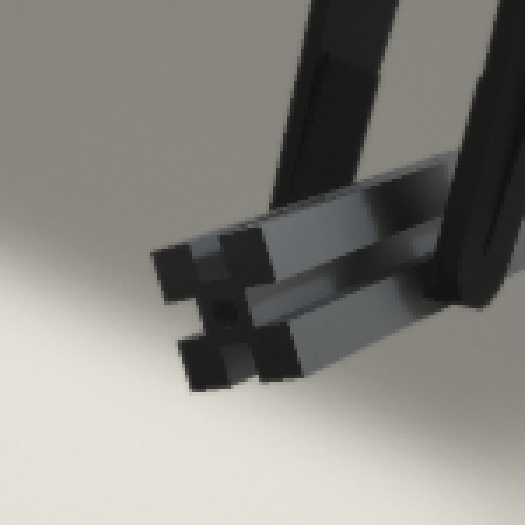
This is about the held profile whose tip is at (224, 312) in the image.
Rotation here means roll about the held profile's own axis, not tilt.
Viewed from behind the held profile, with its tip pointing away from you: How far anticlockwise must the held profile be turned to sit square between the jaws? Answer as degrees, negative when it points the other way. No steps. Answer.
+22
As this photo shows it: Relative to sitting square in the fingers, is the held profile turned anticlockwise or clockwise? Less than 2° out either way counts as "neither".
Anticlockwise
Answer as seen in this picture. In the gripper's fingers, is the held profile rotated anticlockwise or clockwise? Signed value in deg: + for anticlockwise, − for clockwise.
+22
